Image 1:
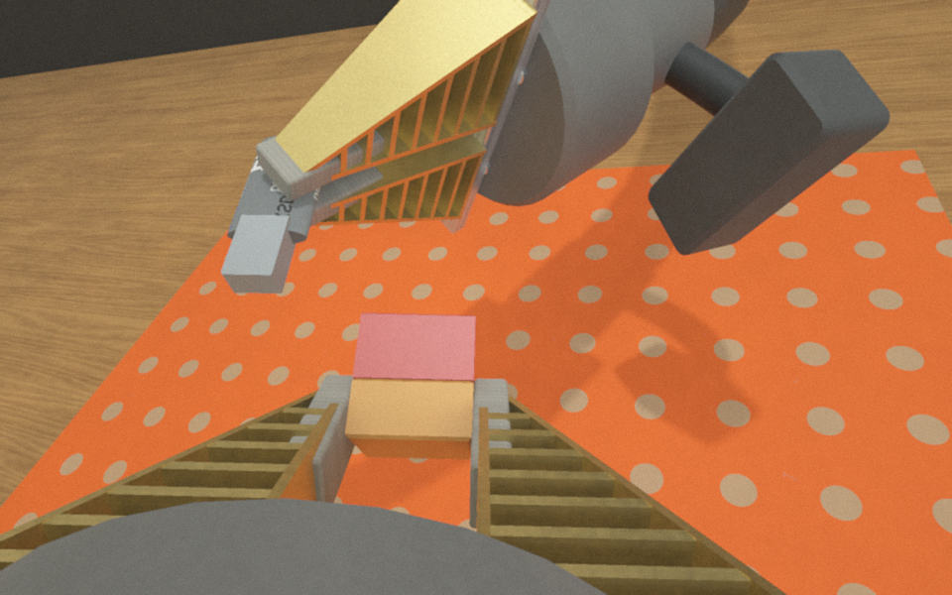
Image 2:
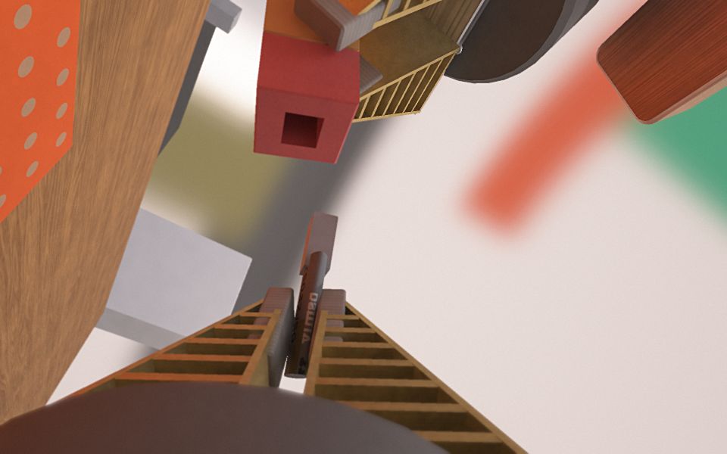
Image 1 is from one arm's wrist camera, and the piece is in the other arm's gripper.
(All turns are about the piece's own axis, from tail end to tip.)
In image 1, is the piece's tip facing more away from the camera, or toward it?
toward
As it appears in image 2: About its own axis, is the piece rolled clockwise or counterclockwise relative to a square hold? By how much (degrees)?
clockwise, 14 deg
